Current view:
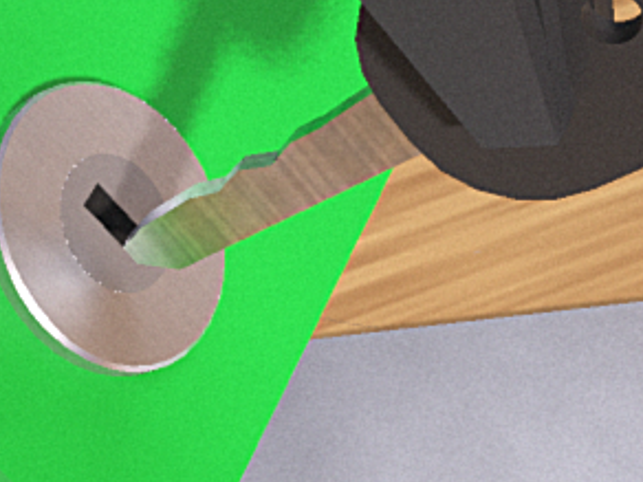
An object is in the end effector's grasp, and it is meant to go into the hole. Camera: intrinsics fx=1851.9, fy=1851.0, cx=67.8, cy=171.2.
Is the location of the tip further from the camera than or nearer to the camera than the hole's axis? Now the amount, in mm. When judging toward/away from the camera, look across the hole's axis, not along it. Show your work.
Tip at (134, 247), hole at (117, 222)
Gap along the axis ≈ 3.3 mm
Pushed straight in, it lands at (108, 257)
Its miss has a component of 20.8 px nearer to the camera
Scale that way ≈ 8.68 px/mm
Offset = 20.8 / 8.68 = 2.4 mm
So: 2.4 mm nearer
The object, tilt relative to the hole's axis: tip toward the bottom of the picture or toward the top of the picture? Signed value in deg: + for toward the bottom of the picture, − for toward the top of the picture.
4
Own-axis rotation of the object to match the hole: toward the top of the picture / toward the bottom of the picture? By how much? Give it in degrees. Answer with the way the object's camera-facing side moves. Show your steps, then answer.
Across its tip, its midline runs from (127, 239) to (141, 256)
Matched to the hole, that would run from (127, 240) to (141, 255)
So it's rolled about 2° toward the top of the picture
So: 2° down
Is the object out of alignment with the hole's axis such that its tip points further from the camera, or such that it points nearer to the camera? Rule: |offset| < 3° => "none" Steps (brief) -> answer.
Tip at (134, 247)
30 mm back along its center line: (427, 100)
If it were straight, that would be at (409, 141)
The difference has a component of 36.9 px further from the camera
At about 8.55 px/mm, that's 36.9 / 8.55 = 4.3 mm
Its back end leans asin(4.3 / 30) = 8° that way, so its tip points nearer to the camera
So: nearer
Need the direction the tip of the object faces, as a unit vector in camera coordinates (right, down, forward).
[-0.68, 0.38, 0.62]
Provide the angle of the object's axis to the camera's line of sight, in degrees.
52
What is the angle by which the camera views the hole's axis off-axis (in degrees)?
44
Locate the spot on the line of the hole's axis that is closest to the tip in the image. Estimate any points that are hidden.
(142, 212)
